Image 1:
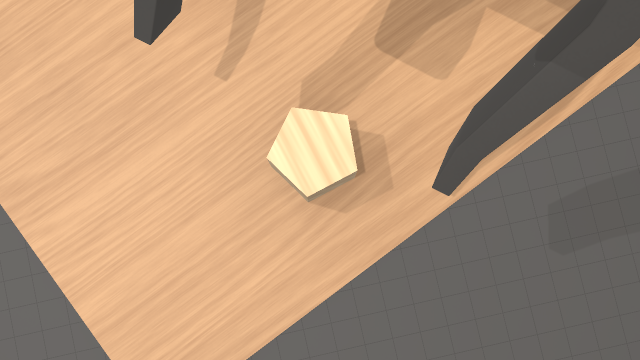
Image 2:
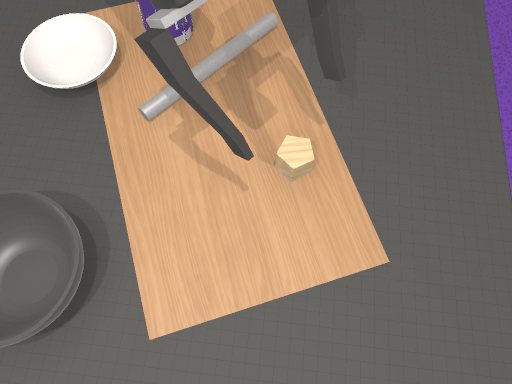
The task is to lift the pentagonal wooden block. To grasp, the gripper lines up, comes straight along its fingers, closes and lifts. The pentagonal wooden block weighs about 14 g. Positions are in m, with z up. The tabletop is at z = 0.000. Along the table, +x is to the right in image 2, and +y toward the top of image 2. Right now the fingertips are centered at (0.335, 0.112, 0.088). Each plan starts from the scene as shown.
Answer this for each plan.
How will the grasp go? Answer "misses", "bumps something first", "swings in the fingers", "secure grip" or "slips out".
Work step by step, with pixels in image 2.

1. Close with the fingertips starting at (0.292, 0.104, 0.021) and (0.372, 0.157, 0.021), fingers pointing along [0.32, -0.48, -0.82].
Open fingertips: (238, 163) and (321, 114)
Their height above the table: 0.021 m
Way in: clear.
The fingers overlap it by 0.004 m from their tips.
They meet a corner or a slope.
That's too steep for friction to hold.
Answer: slips out

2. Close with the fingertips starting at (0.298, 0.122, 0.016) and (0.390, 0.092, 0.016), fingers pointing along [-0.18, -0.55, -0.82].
Open fingertips: (245, 148) and (344, 177)
Their height above the table: 0.016 m
Way in: clear.
The fingers overlap it by 0.023 m from their tips.
Width at the pads: 0.034 m
Once gripped, the pads press on it head-on.
Weight: about 14 g
Center of mass: (294, 158)
The pads can hold that.
Answer: secure grip

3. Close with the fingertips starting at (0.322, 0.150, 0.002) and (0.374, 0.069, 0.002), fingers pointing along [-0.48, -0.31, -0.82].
Open fingertips: (269, 130) and (326, 205)
Their height above the table: 0.002 m
Way in: a finger hits the table at (338, 205).
Answer: bumps something first

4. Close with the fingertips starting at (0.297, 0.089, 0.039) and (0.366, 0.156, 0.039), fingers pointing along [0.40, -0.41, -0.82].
Open fingertips: (243, 168) and (318, 104)
Their height above the table: 0.039 m
Way in: clear.
Between the pads: nothing. They close 0.008 m short of it.
Answer: misses

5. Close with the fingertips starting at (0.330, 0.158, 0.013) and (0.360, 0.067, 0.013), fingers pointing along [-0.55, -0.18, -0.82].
Open fingertips: (278, 117) and (313, 203)
Their height above the table: 0.013 m
Way in: clear.
The fingers overlap it by 0.022 m from their tips.
Width at the pads: 0.033 m
Once gripped, the pads press on it about 5° from head-on.
Weight: about 14 g
Center of mass: (294, 158)
The pads can hold that.
Answer: secure grip
